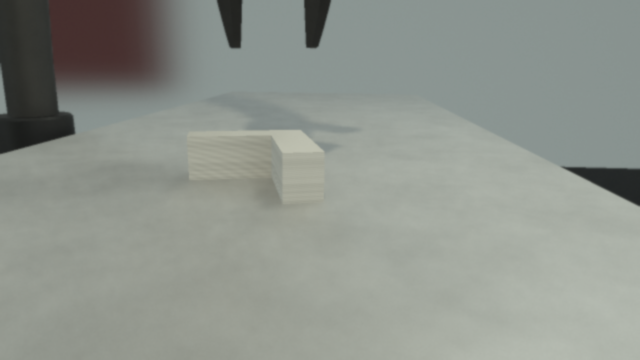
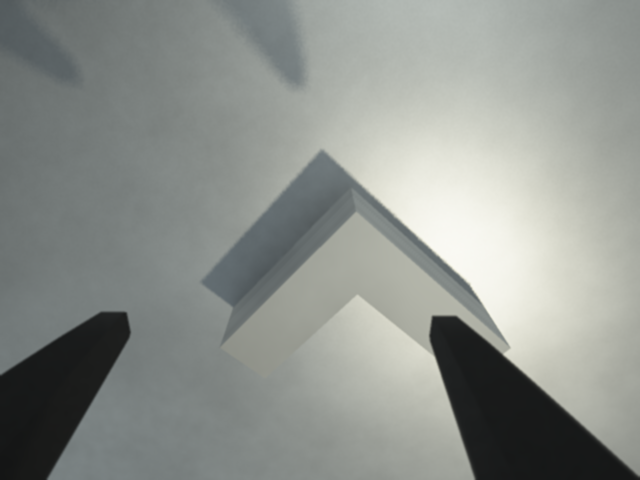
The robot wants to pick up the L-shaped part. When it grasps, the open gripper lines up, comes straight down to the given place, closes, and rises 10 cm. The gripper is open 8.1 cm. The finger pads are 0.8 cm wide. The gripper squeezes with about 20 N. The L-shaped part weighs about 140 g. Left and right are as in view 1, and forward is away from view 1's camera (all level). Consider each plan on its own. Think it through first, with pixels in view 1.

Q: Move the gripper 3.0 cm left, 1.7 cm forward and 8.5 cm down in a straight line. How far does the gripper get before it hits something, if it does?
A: Path of the gripper's tip: (271, 48) to (241, 144)
Height above the table: 10.1 cm to 1.6 cm
After 7.3 cm, a finger hits the L-shaped part at (287, 130).
Answer: About 7.3 cm

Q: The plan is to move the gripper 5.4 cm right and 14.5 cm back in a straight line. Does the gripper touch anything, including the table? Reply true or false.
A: Path of the gripper's tip: (271, 48) to (343, 43)
Height above the table: 10.1 cm to 10.1 cm
Nothing is in the way.
Answer: false

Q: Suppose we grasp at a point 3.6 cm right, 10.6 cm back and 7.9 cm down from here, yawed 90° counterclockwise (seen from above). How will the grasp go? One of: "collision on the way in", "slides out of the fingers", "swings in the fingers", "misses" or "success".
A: Open fingertips: (268, 180) and (345, 159)
Their height above the table: 2.2 cm
Way in: clear.
The fingers overlap it by 1.2 cm from their tips.
They meet a corner or a slope.
That's too steep for friction to hold.
Answer: slides out of the fingers
